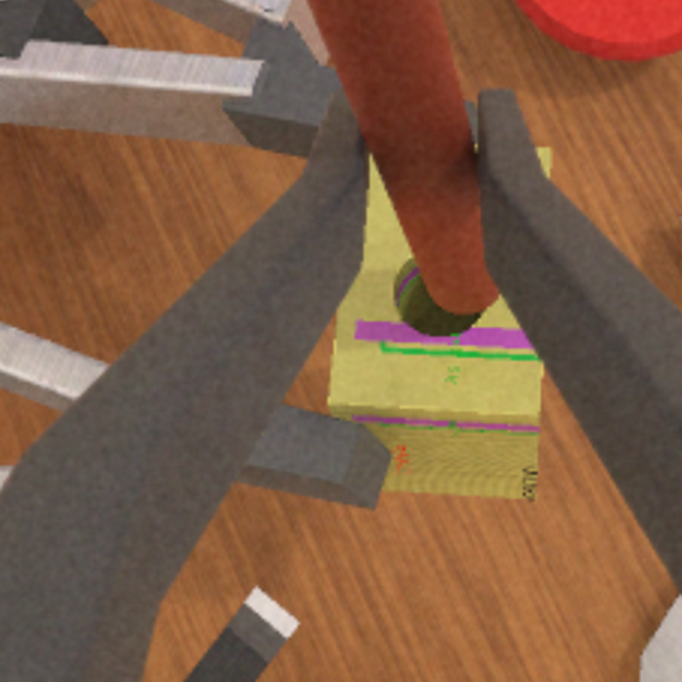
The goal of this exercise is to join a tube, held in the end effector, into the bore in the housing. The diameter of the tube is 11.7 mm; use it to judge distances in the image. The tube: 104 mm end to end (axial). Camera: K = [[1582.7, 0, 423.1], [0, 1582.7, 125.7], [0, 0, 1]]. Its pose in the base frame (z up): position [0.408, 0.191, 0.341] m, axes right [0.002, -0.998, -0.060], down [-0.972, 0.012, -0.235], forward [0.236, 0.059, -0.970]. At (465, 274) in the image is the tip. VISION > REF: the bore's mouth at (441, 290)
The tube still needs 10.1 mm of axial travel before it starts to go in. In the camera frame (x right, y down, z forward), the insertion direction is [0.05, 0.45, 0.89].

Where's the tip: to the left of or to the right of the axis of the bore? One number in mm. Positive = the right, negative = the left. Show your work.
Tip at (465, 274), bore at (441, 290)
Gap along the axis ≈ 10.1 mm
Pushed straight in, it lands at (467, 300)
Its miss has a component of 25.2 px to the right
Scale that way ≈ 6.74 px/mm
Offset = 25.2 / 6.74 = 3.7 mm
Answer: 3.7

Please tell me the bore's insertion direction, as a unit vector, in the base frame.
[-0.23, 0.01, -0.97]

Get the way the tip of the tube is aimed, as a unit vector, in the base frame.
[-0.16, -0.07, -0.98]

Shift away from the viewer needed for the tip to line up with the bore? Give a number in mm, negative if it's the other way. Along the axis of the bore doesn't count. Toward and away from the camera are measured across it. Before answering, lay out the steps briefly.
Tip at (465, 274), bore at (441, 290)
Gap along the axis ≈ 10.1 mm
Pushed straight in, it lands at (467, 300)
Its miss has a component of 12.2 px toward the viewer
Scale that way ≈ 6.33 px/mm
Offset = 12.2 / 6.33 = 1.9 mm
Answer: 1.9

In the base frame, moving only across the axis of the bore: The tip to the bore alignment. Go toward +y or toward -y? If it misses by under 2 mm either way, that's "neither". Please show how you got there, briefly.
Move to the right ≈ -3.7 mm, along [0.09, -1.00, -0.03]
Move away from the viewer ≈ 1.9 mm, along [0.97, 0.10, -0.23]
y: -3.7 × -1.0 + 1.9 × 0.1 = 3.9 mm
Answer: +y

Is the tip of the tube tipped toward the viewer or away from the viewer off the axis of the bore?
Away

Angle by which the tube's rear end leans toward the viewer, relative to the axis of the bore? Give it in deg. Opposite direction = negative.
4

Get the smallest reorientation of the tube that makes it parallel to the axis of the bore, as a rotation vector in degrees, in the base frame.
[4, 4, -1]

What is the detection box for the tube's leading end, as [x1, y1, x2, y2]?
[425, 236, 506, 314]

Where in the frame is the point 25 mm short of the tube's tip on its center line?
(445, 215)

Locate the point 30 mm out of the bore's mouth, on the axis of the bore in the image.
(431, 208)

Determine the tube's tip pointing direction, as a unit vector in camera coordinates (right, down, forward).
[0.13, 0.39, 0.91]
